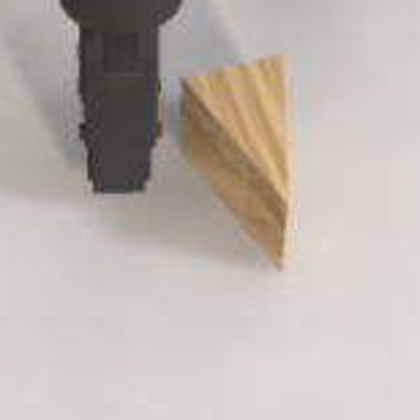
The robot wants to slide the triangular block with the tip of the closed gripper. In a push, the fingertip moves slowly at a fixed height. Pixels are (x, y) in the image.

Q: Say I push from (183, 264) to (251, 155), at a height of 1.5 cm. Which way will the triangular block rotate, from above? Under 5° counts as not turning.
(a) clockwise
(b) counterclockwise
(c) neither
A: b
